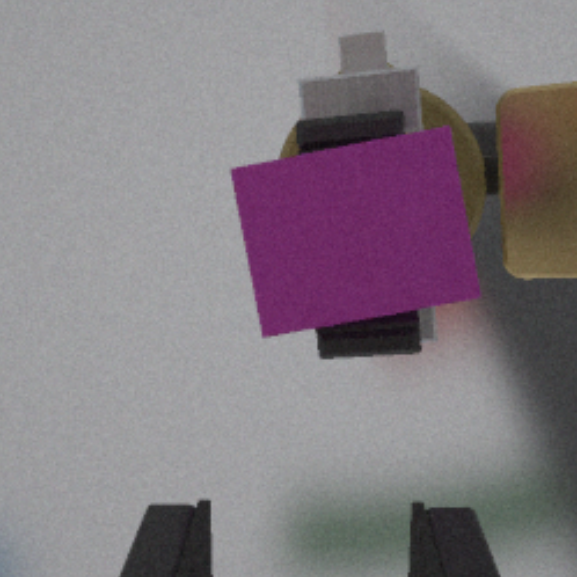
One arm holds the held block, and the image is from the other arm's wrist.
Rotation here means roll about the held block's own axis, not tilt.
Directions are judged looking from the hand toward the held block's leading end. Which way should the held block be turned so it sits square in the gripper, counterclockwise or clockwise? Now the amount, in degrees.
counterclockwise, 5°
